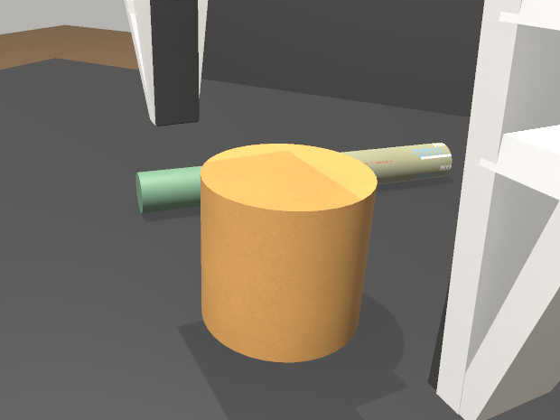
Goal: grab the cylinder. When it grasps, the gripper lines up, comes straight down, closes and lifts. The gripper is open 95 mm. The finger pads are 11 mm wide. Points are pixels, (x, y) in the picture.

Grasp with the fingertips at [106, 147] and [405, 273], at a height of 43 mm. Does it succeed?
No.
